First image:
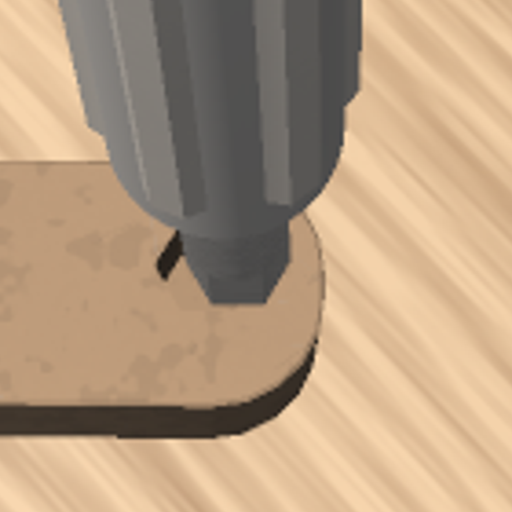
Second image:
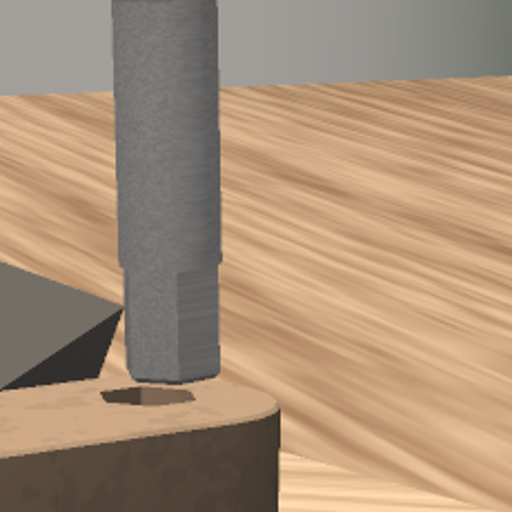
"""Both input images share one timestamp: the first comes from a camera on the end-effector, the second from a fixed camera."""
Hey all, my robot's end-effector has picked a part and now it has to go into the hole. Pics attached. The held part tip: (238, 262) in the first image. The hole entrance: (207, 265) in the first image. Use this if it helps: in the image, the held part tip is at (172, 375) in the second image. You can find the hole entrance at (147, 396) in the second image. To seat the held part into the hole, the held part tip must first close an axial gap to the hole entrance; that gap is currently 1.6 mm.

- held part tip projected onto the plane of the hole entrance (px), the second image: (172, 393)

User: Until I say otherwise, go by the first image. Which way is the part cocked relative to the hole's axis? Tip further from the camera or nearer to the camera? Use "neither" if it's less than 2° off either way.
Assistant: neither
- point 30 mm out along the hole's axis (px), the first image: (212, 154)

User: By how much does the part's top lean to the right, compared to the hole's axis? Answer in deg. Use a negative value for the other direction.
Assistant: -3

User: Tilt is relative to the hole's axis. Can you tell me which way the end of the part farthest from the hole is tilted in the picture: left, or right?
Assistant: Left
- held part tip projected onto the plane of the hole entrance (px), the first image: (237, 268)
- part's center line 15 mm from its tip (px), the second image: (168, 205)

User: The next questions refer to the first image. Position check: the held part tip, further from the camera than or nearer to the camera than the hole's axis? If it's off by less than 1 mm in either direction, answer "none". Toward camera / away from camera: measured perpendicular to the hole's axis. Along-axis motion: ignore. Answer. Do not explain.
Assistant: none
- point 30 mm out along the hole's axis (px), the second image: (152, 48)
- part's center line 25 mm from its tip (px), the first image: (229, 171)
